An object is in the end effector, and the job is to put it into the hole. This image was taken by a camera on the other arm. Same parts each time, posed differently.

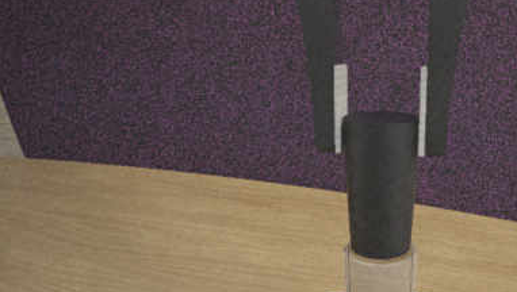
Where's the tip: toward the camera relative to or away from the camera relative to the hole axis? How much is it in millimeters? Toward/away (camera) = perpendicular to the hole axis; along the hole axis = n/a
0.0 mm
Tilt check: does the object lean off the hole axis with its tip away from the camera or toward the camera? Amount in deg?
0°
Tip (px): (380, 245)
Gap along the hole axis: 0.8 mm

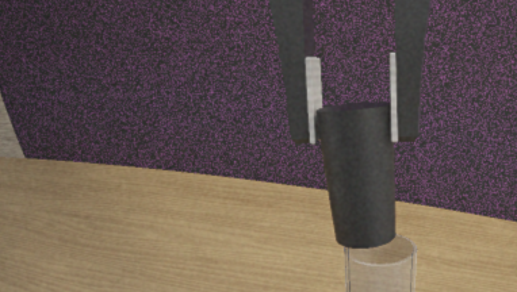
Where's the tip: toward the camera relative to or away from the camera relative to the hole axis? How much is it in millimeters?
Away, 0.6 mm
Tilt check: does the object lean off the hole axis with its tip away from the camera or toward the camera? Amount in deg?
Toward, 3°
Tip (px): (365, 235)
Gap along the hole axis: 3.8 mm

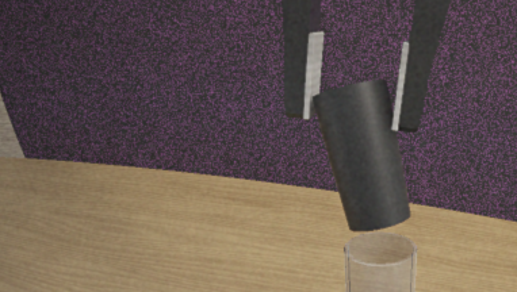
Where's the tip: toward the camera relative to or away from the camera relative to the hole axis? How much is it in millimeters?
Toward, 2.7 mm
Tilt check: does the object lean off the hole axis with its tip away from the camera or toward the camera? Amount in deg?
Toward, 10°
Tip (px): (379, 221)
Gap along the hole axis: 10.4 mm

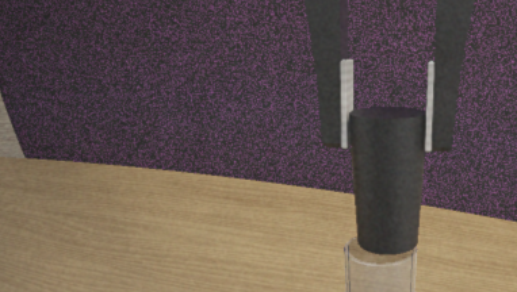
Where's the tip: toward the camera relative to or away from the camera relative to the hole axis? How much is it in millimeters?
Away, 0.4 mm
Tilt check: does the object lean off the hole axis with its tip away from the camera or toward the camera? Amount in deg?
0°
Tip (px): (387, 240)
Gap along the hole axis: 2.2 mm

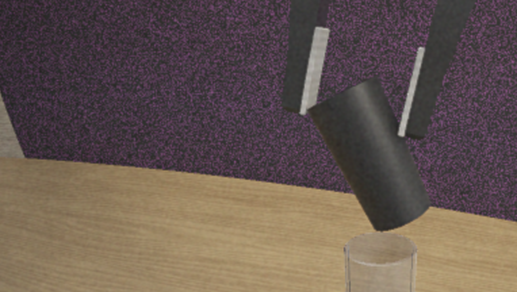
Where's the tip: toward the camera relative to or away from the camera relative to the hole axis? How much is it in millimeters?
Toward, 1.3 mm
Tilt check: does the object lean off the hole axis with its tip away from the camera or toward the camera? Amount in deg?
Toward, 2°
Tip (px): (401, 214)
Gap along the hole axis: 12.3 mm

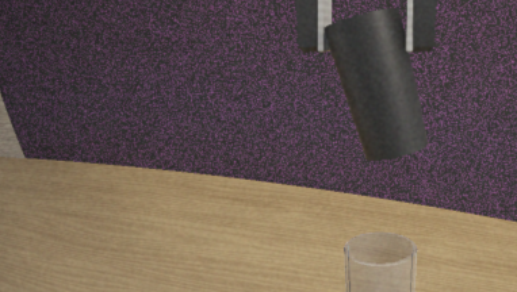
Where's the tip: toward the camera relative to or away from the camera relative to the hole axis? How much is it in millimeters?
Away, 4.2 mm
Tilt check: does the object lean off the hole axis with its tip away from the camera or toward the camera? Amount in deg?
Toward, 1°
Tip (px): (396, 150)
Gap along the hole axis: 31.3 mm

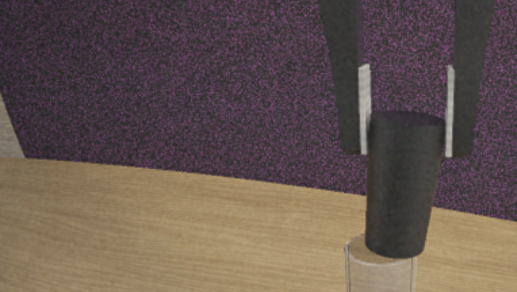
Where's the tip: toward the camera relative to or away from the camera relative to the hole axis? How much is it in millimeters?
Away, 0.6 mm
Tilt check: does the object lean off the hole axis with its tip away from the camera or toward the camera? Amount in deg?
Away, 1°
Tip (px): (394, 244)
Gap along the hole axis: 0.9 mm

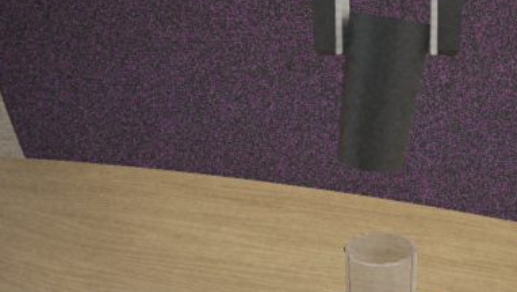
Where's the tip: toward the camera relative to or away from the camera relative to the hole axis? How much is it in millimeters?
Toward, 2.1 mm
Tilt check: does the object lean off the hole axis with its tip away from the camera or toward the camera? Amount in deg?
Away, 4°
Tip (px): (369, 159)
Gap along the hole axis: 29.9 mm
